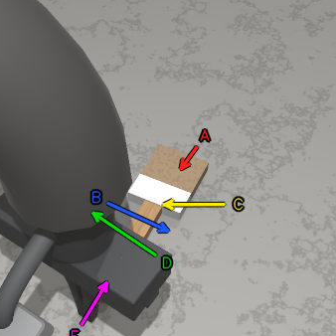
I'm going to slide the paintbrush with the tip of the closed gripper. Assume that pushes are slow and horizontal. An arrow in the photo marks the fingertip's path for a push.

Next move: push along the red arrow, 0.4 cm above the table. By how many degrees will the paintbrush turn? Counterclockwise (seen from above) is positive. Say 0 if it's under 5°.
0
